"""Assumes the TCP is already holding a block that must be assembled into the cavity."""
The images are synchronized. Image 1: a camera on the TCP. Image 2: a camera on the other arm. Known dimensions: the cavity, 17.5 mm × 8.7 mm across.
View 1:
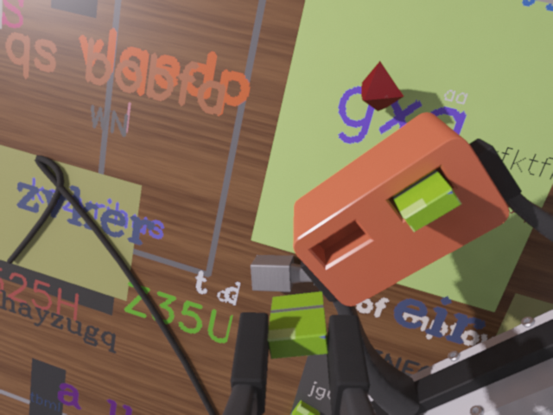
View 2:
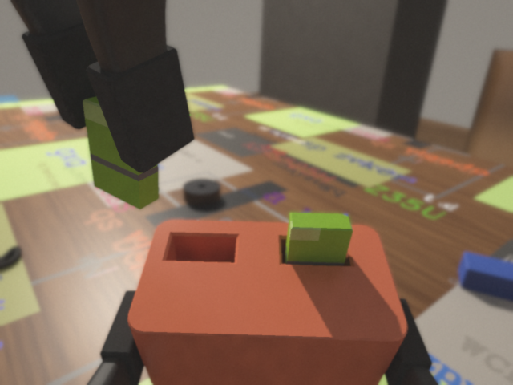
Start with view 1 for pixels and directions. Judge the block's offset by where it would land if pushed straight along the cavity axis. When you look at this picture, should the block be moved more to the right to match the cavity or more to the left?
right
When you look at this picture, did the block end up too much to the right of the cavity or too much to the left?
left
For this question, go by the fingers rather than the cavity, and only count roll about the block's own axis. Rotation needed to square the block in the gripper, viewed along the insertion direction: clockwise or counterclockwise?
Clockwise
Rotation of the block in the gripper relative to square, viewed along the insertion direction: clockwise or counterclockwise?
Counterclockwise
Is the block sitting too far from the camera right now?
Yes
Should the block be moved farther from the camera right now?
No
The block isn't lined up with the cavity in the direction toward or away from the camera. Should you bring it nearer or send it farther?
Nearer
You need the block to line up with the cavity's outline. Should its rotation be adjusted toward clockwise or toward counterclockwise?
It should be adjusted toward counterclockwise.
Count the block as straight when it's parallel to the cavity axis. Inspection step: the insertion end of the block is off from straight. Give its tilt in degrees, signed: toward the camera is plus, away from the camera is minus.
-10°
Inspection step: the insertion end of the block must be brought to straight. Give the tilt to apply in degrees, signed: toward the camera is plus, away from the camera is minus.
10°
